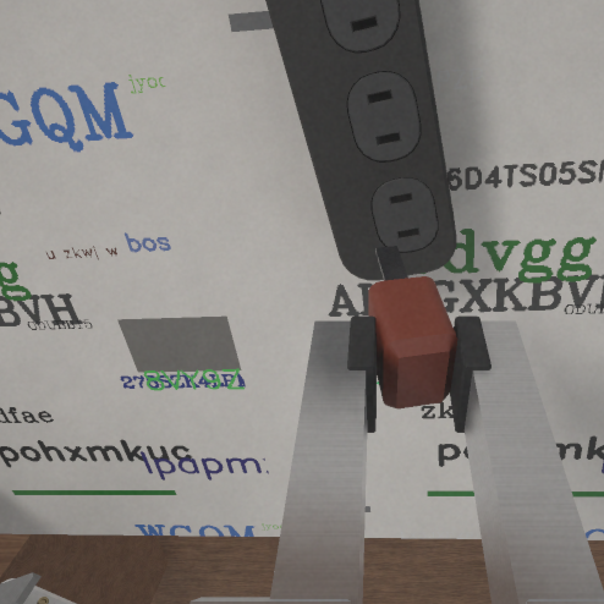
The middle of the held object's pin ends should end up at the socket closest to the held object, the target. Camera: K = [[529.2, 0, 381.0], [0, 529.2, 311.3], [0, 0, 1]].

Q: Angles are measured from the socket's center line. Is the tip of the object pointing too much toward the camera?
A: Yes
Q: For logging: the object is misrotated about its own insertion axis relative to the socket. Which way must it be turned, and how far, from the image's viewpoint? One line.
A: counterclockwise 12 degrees
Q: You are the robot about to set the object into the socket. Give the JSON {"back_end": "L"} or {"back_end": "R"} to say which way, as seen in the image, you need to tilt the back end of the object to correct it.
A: {"back_end": "L"}
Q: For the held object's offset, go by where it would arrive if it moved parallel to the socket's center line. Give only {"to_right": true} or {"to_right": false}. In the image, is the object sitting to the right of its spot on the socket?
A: {"to_right": false}
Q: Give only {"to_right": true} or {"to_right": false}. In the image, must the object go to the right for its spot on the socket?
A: {"to_right": true}
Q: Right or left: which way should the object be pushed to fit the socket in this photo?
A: It should be pushed to the right.
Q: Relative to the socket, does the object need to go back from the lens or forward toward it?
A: Forward toward the lens, 3.9 mm.
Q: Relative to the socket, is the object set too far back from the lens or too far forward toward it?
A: Too far back from the lens, 3.9 mm.
